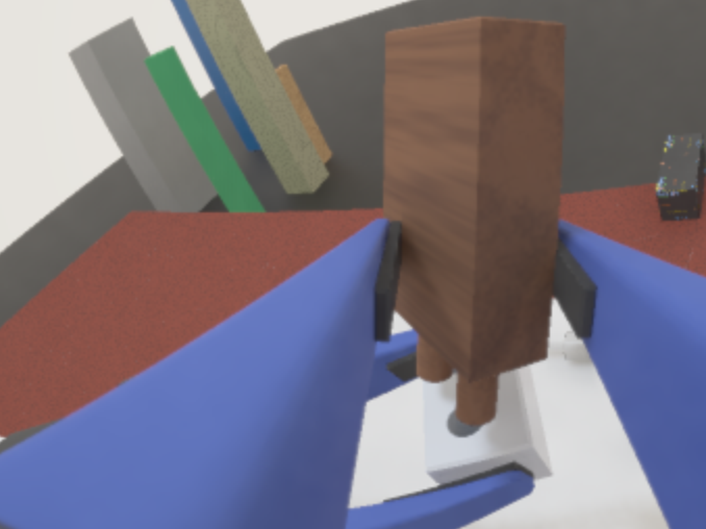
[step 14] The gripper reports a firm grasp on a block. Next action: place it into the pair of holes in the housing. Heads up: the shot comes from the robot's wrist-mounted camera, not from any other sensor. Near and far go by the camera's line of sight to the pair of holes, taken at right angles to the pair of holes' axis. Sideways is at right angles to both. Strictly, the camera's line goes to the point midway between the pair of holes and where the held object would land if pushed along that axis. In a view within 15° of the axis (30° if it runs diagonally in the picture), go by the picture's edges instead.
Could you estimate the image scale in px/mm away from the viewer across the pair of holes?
3.5

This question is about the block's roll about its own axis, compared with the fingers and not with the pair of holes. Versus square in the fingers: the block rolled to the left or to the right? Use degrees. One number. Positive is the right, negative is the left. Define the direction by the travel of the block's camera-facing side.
+26

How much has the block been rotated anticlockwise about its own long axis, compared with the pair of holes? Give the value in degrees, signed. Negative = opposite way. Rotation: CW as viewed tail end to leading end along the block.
+28

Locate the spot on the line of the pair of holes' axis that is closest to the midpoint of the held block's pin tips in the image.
(449, 370)

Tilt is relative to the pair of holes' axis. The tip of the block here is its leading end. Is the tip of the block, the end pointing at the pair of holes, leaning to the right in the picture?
No

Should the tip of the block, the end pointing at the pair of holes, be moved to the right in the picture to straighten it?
Yes

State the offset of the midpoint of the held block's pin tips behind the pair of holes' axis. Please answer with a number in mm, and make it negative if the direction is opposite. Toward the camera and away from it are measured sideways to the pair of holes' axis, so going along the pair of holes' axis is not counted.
-6.3

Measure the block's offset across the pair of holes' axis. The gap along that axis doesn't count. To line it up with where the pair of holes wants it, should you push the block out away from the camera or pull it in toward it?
Push out

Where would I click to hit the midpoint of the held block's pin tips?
(453, 394)

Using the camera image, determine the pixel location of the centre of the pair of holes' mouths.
(462, 388)

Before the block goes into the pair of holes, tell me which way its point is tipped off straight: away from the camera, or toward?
Toward

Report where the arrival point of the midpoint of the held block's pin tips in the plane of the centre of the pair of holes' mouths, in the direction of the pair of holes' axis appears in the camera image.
(467, 412)

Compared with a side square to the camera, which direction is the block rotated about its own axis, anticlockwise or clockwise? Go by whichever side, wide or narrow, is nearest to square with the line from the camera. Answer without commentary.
anticlockwise

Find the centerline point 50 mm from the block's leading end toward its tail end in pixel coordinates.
(461, 153)

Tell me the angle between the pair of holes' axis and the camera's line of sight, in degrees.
38°

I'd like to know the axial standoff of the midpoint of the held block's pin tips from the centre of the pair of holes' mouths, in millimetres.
7.9 mm

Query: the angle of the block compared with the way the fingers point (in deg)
90°

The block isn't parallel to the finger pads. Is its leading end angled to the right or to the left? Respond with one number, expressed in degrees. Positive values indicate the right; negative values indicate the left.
0

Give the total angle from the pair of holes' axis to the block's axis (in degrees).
32°
